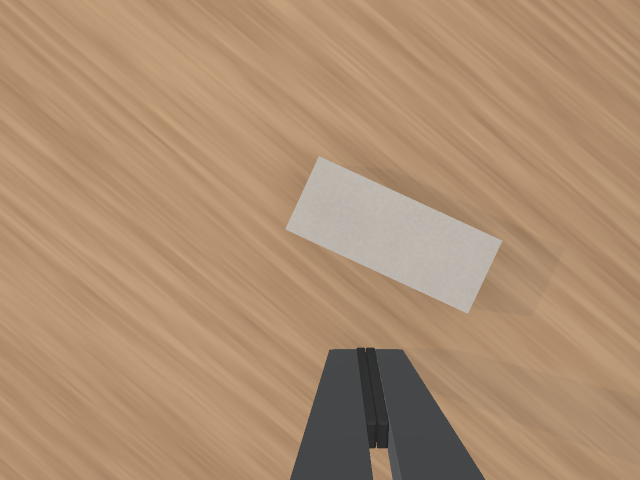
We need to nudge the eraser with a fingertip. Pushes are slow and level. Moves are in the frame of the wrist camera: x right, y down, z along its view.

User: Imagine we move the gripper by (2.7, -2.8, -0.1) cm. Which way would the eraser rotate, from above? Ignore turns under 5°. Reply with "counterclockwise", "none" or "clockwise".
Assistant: counterclockwise

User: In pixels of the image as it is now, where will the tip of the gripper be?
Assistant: (470, 250)
